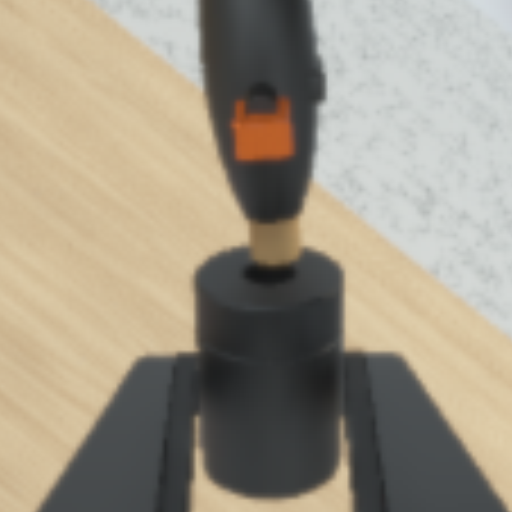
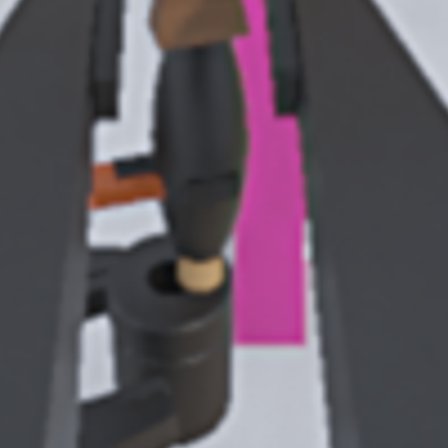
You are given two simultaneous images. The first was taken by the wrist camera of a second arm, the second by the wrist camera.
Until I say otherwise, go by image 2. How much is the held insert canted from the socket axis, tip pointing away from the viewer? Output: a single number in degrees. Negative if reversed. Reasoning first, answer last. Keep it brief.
If it were straight, the held insert would be seen about 41° from end-on
It's seen about 45° from end-on
Its tail end leans 45 - 41 = 4° away from the viewer, so its tip points toward the viewer
Answer: -4
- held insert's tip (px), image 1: (276, 254)
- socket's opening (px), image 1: (269, 272)
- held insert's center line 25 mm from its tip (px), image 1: (256, 21)
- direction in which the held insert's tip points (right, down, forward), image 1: [0.08, 0.89, 0.46]
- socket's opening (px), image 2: (169, 277)
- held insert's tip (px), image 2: (200, 274)
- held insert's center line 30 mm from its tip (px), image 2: (198, 79)
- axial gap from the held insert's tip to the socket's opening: 0.4 mm
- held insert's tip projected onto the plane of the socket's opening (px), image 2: (200, 276)
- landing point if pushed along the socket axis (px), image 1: (276, 257)
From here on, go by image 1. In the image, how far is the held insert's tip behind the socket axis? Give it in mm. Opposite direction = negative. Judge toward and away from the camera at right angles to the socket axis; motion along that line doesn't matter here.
3.9
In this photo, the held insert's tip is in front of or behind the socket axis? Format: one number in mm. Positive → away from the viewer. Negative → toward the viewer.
3.9
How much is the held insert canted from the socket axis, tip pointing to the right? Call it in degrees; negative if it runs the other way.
4
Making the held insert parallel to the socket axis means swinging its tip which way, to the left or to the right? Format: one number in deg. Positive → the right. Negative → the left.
-4
